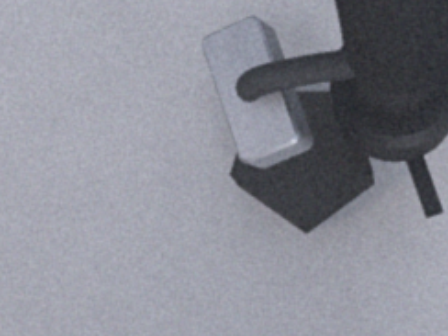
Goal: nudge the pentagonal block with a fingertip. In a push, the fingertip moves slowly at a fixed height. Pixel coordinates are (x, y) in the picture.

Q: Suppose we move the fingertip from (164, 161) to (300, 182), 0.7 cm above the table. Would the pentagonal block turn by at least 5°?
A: Yes
